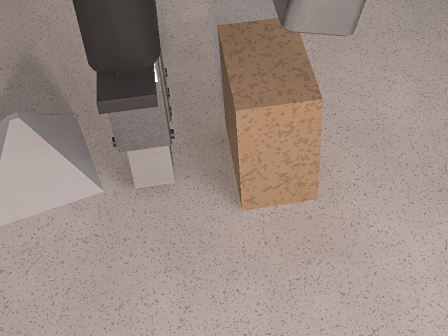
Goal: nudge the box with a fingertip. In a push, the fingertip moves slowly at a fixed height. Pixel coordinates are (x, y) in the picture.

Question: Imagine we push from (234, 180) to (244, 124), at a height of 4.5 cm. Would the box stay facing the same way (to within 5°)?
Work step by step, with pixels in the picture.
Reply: In the picture, it goes mostly up.
The center of mass is at (268, 113). Projected to the push's height, it's at (267, 96).
The push's line passes left of the center of mass.
Pushing up, left of the center of mass, turns it clockwise.
Answer: No
